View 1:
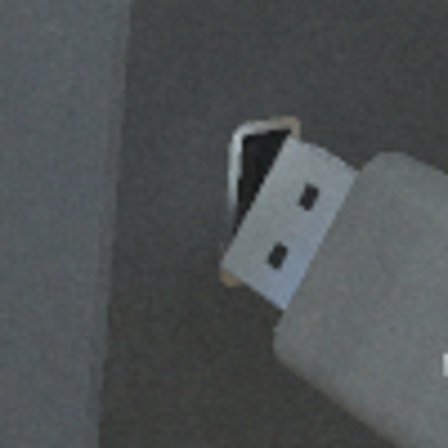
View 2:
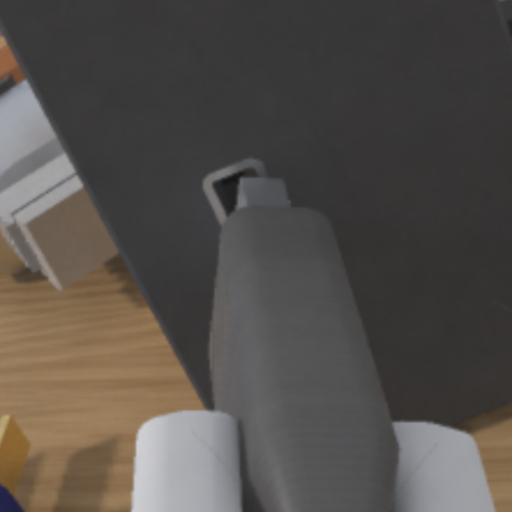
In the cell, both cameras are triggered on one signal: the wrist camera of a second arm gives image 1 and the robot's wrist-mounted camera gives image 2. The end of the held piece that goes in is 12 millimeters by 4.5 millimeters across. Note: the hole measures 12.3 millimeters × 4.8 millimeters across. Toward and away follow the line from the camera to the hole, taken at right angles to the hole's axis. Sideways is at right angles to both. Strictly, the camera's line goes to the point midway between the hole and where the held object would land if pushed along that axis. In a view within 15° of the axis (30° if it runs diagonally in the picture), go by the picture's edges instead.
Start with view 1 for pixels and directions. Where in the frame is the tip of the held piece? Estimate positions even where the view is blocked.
(271, 207)
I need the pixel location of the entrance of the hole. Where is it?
(260, 201)
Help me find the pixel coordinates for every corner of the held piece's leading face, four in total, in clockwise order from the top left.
(287, 133), (325, 150), (256, 281), (217, 265)
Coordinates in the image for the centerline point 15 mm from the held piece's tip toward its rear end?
(381, 280)
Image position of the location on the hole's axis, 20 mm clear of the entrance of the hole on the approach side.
(406, 296)
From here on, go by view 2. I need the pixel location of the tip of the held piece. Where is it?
(255, 228)
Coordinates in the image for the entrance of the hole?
(254, 221)
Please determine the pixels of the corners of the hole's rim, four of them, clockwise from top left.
(210, 182), (253, 165), (296, 259), (254, 275)
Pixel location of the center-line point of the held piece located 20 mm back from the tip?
(277, 340)
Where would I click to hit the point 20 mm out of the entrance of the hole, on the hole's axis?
(273, 329)
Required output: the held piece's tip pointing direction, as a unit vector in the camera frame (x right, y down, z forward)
[-0.06, -0.50, 0.86]
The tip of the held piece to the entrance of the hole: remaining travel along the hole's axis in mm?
2 mm
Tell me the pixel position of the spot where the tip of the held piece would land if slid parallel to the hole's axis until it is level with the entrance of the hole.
(254, 220)
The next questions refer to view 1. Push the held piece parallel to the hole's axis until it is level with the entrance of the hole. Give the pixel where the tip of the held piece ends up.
(260, 200)
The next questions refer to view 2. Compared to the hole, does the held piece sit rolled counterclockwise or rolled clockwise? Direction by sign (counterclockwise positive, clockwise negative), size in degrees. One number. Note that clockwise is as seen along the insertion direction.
-28
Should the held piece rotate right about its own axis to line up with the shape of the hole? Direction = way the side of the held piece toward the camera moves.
No
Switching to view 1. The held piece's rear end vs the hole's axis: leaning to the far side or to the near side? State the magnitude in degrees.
1° to the far side
